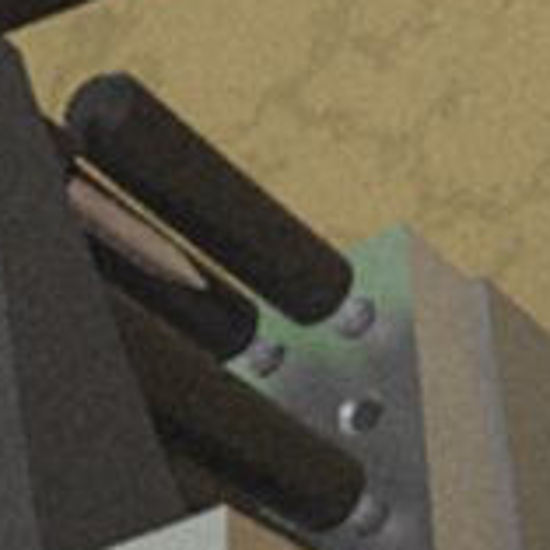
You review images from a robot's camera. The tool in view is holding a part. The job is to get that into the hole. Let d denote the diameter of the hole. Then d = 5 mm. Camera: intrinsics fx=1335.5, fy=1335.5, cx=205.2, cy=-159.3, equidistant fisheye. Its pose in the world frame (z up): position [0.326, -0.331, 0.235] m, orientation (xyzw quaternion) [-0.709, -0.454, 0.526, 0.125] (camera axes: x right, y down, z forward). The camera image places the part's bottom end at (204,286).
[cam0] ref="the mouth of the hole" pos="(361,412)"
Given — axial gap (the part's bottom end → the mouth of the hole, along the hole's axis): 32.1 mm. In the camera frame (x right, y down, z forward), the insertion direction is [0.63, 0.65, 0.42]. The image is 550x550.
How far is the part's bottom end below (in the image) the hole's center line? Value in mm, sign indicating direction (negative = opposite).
-1.3
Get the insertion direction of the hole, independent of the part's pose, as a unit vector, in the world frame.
[0.00, 0.00, -1.00]
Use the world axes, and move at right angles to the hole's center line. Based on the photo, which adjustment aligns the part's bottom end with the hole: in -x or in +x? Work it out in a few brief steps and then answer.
Move down in the image ≈ 1.3 mm, along [0.59, -0.81, 0.00]
Move away from the camera ≈ -1.3 mm, along [-0.81, -0.59, 0.00]
x: 1.3 × 0.59 + -1.3 × -0.81 = 1.8 mm
Final answer: +x
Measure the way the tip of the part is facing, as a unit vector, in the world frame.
[0.10, 0.13, -0.99]
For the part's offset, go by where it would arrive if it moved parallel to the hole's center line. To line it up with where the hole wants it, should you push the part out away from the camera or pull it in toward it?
Pull in
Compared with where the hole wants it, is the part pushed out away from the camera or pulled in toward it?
Pushed out
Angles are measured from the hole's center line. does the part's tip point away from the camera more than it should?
no
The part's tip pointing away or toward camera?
toward
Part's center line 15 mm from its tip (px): (105,219)
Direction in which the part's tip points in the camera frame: [0.73, 0.62, 0.29]
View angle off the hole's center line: 44°
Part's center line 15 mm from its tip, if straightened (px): (117,220)
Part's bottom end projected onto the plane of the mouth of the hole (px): (361,400)
